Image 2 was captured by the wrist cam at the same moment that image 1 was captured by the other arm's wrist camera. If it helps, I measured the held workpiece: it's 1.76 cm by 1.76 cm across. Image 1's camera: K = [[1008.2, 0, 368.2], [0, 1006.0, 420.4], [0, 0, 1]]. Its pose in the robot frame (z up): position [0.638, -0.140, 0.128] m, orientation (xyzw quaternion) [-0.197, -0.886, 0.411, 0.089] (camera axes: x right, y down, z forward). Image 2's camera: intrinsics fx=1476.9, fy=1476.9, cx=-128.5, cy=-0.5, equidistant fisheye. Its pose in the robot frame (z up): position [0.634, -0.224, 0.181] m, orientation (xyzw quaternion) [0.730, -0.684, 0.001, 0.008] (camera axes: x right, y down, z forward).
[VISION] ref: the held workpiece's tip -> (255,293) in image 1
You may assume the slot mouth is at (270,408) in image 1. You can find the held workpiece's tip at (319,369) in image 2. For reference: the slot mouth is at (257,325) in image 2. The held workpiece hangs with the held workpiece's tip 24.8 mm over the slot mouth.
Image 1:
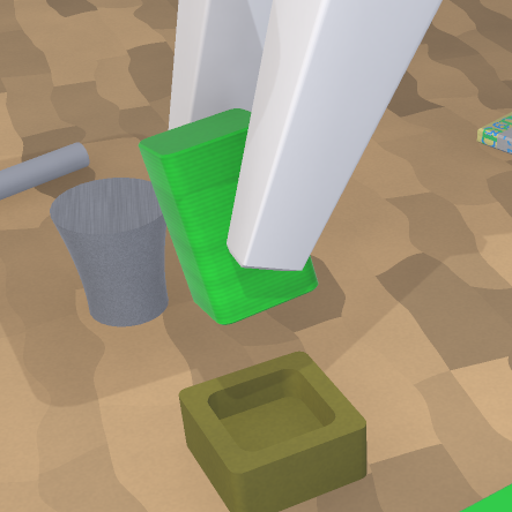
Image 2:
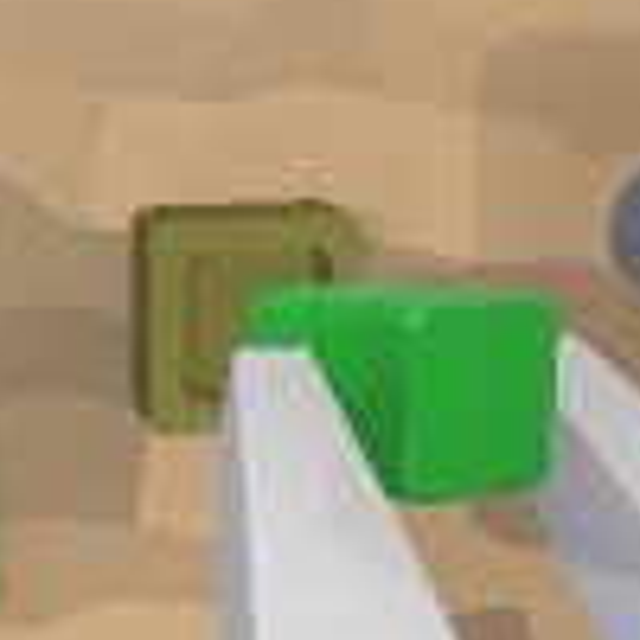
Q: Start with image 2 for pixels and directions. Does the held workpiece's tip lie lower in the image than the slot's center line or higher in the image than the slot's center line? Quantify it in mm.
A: 1.1 mm higher
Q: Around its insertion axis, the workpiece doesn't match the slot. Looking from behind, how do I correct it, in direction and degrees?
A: Counter-clockwise by 3°
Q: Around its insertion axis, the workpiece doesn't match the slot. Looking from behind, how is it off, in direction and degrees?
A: Clockwise by 3°
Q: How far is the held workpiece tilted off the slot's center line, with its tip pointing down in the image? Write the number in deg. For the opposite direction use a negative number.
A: 7
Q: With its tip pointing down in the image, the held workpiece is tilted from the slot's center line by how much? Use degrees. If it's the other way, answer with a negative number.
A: 7
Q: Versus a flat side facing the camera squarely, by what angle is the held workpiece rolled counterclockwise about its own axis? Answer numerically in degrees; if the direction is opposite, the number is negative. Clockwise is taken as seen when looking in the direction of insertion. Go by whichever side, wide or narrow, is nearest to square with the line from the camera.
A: 14
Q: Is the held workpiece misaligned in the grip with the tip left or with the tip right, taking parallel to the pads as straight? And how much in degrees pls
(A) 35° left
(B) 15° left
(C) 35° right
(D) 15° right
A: B
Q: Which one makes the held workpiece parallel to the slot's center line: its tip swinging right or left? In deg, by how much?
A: 15° right
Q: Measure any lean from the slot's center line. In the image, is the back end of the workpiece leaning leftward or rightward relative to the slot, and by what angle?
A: Rightward, 15°
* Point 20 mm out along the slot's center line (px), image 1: (263,316)
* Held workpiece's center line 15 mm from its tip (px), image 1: (227,207)
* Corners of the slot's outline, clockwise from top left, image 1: (202,396), (294,365), (341,420), (244,455)
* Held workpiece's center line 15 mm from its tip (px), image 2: (405,385)
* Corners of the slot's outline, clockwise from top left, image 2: (182,252), (332,245), (328,394), (180,405)
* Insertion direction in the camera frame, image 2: [-0.01, -0.01, 1.00]
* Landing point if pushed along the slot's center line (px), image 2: (257,317)
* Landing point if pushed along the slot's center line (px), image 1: (265,410)
